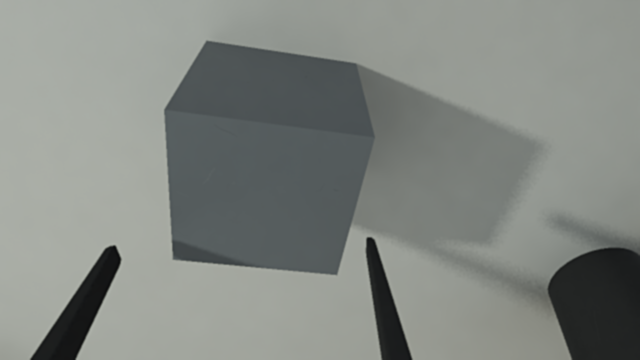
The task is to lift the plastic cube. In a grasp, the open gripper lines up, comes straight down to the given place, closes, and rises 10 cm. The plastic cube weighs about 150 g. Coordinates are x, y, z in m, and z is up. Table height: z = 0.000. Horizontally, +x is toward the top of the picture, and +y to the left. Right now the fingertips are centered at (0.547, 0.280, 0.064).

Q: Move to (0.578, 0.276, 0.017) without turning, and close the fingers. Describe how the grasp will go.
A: It's held firmly, and lifts cleanly.
